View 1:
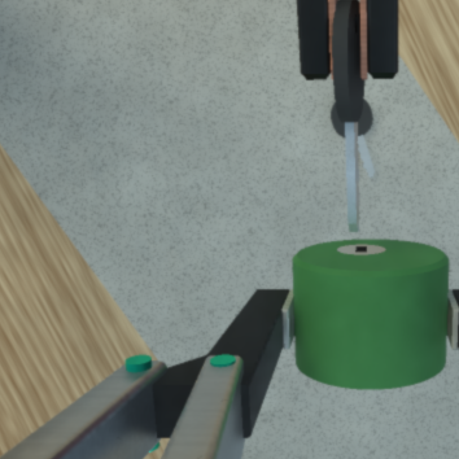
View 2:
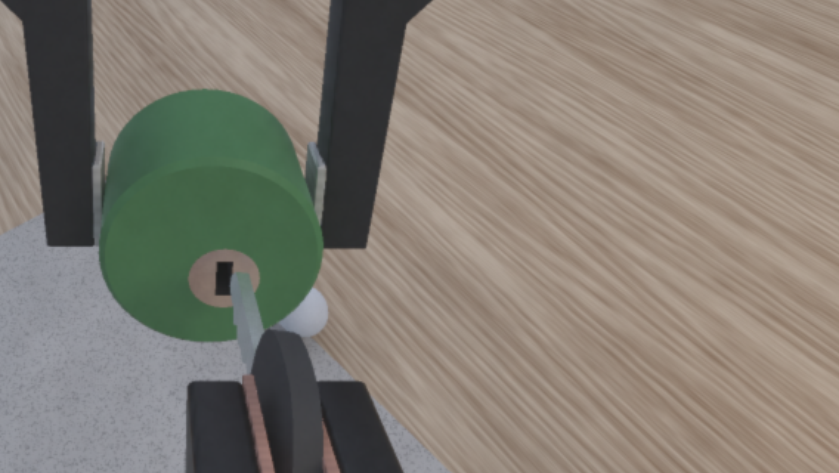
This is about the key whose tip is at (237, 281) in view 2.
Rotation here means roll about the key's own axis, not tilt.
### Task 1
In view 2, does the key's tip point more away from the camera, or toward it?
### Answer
away
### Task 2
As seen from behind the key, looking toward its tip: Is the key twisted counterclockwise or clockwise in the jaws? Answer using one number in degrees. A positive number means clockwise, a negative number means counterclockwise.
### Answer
7
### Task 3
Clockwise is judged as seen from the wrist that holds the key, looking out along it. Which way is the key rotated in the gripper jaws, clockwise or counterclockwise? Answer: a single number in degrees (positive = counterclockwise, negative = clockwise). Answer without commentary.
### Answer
-7
